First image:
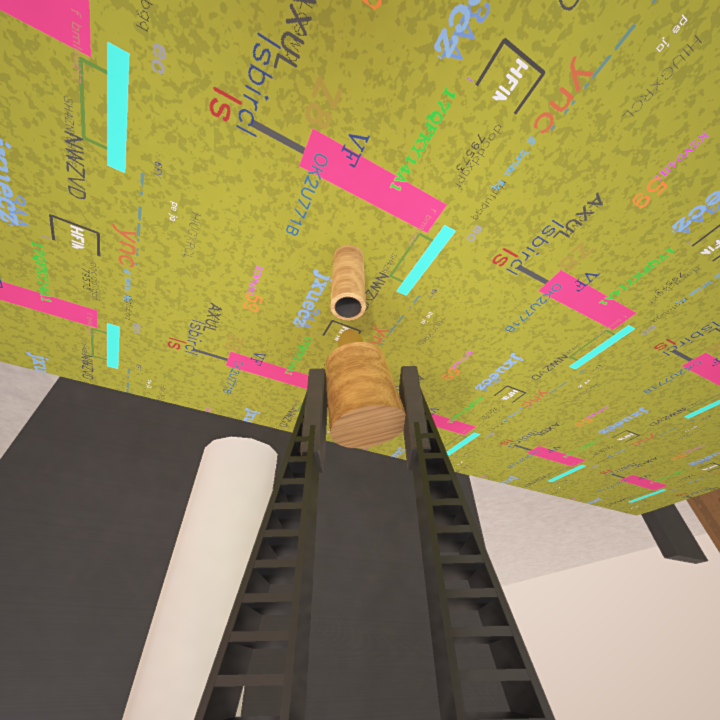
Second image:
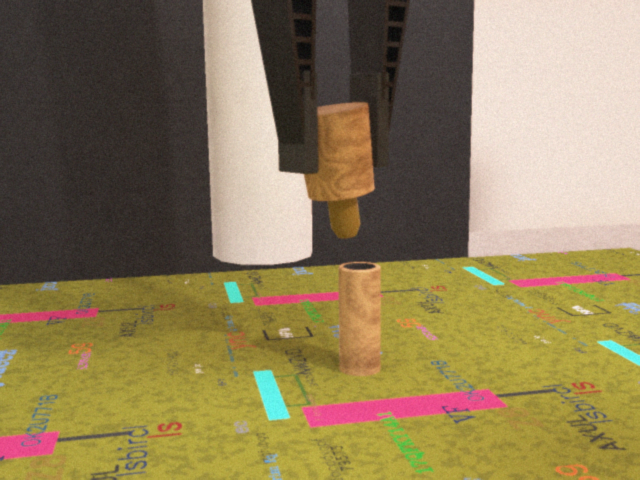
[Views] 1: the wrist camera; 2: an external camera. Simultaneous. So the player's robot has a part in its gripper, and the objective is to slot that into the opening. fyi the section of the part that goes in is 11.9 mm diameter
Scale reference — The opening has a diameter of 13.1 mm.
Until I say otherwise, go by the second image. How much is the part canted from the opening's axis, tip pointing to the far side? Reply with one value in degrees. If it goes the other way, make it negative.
6
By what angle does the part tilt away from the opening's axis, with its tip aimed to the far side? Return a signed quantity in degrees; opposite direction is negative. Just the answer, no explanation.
6
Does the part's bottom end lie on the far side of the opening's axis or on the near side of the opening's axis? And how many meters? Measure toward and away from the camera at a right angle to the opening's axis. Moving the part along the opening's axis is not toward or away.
0.0052 m to the far side
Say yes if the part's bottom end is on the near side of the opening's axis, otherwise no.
no
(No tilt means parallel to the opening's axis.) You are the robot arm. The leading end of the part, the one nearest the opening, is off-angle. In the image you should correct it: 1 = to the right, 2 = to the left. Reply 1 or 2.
2
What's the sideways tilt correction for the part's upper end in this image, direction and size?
Right, 7°
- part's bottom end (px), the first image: (348, 335)
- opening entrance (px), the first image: (348, 307)
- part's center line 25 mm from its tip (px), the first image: (357, 375)
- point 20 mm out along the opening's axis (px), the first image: (347, 336)
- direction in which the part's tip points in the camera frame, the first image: [-0.17, -0.73, 0.66]
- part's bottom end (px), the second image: (347, 235)
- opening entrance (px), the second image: (359, 266)
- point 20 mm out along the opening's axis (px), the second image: (359, 216)
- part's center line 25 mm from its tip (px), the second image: (338, 175)
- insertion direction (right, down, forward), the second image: [0.01, 0.98, 0.19]
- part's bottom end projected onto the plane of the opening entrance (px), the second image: (347, 263)
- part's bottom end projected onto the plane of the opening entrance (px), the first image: (348, 318)
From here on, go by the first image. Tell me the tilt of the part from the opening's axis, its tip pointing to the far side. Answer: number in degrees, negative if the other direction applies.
0
